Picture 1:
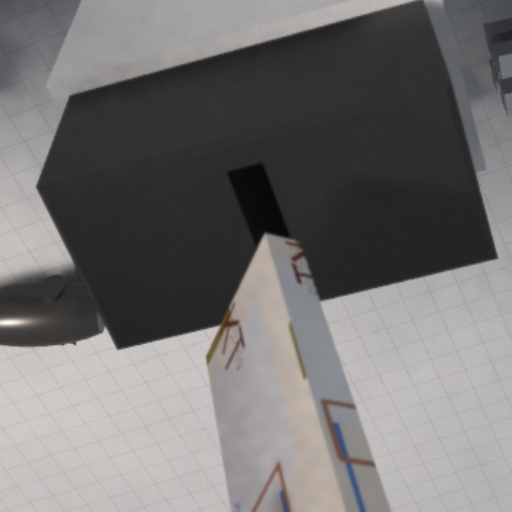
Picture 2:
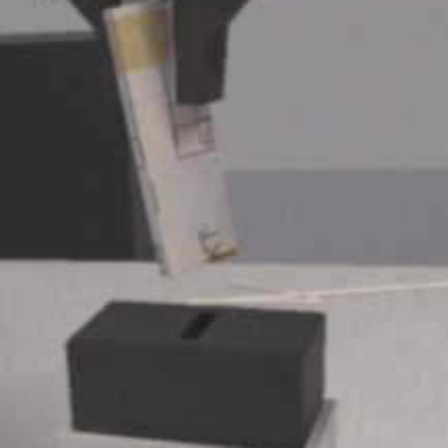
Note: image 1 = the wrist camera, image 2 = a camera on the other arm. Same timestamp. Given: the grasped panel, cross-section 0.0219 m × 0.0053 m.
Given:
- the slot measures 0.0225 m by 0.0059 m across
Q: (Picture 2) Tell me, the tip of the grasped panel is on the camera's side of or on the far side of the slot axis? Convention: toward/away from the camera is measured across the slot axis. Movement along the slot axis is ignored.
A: Camera's side

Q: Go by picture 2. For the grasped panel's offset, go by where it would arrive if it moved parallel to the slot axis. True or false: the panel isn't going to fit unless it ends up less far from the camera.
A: False

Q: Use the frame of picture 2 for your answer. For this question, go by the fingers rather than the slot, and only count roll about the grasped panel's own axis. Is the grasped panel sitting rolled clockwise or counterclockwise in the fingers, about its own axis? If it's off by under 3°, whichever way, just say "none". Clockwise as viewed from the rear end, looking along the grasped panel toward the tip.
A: Clockwise

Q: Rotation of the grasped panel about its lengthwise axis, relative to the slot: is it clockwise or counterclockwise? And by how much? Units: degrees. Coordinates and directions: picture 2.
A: Clockwise, 41°

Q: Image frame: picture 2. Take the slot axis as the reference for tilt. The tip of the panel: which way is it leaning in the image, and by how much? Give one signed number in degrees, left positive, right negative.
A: -10°

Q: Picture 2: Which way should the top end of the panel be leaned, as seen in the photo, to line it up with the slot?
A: Right

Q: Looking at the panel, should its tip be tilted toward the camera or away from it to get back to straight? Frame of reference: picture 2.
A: away

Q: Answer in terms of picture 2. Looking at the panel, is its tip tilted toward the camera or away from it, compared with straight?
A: toward

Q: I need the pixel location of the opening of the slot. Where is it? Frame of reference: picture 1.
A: [266, 223]

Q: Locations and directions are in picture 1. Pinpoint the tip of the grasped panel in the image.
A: [251, 299]

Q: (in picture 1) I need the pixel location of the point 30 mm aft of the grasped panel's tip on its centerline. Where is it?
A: [295, 481]

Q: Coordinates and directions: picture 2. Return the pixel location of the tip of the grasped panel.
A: [200, 265]

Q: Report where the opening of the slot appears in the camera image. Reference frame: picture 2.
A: [198, 325]

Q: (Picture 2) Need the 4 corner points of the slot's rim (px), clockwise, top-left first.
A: [199, 312], [218, 313], [197, 340], [176, 339]

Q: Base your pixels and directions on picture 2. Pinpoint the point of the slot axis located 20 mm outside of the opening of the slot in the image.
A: [196, 256]

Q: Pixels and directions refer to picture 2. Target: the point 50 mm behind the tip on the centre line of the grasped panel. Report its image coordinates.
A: [161, 77]

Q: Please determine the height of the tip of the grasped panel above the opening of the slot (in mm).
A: 18.0 mm

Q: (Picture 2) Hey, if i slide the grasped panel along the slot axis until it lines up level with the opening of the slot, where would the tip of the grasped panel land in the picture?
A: [201, 328]

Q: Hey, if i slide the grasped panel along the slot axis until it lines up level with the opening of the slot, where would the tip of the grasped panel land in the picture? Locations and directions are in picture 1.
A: [253, 217]

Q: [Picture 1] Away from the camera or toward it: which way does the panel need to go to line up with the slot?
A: away
